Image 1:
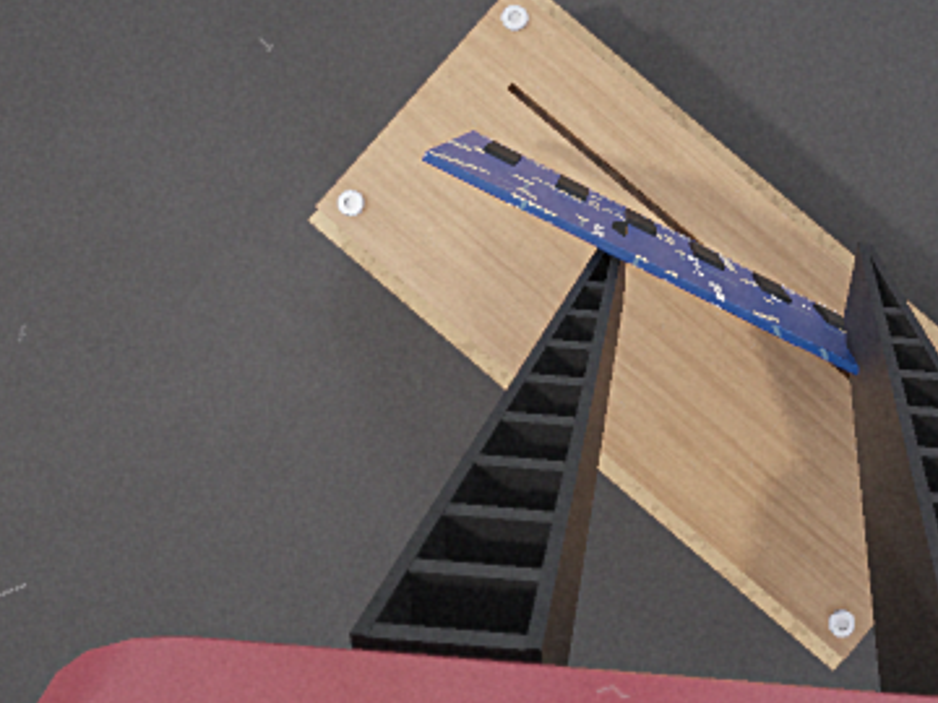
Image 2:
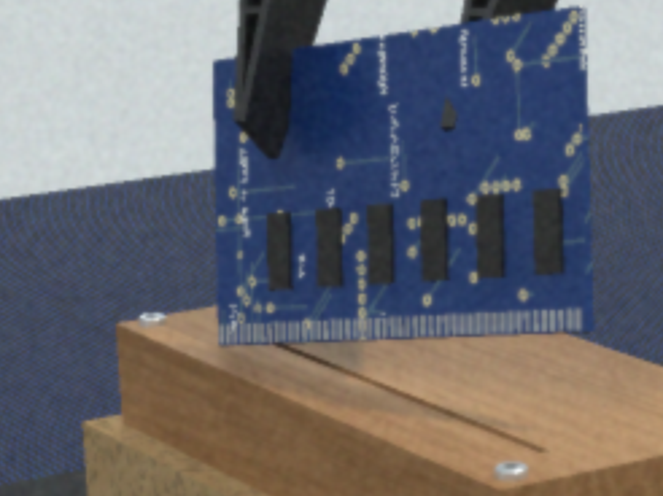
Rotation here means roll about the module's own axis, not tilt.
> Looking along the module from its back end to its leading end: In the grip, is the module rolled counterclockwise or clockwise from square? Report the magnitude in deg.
23° clockwise
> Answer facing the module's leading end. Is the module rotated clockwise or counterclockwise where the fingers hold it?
Counterclockwise
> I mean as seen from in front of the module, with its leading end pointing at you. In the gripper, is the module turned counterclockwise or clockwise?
Counterclockwise
